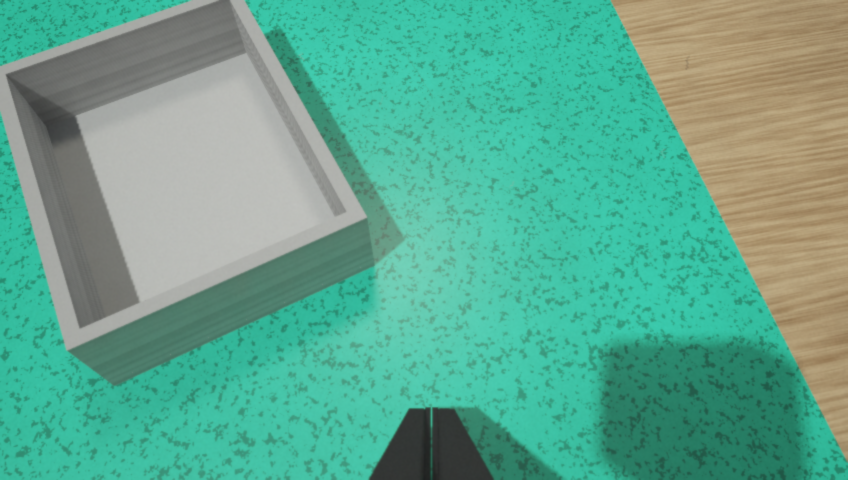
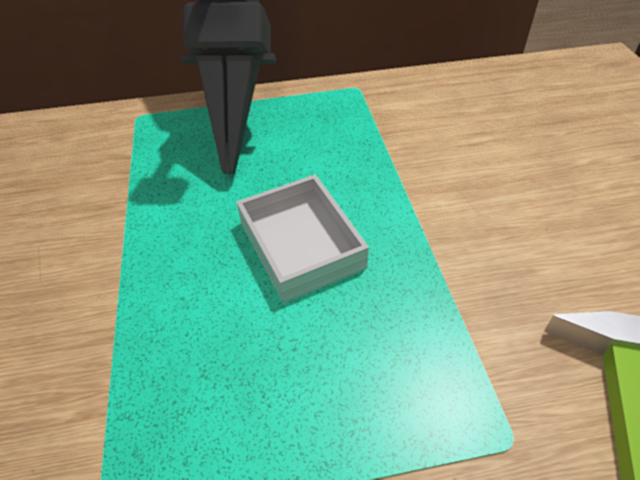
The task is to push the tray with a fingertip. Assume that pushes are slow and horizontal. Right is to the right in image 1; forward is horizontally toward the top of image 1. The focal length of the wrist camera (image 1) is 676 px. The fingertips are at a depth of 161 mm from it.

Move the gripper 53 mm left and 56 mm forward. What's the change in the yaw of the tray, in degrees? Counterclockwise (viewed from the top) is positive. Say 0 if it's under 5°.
0

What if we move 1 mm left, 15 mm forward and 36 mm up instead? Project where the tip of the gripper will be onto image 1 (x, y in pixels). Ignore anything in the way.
(425, 306)
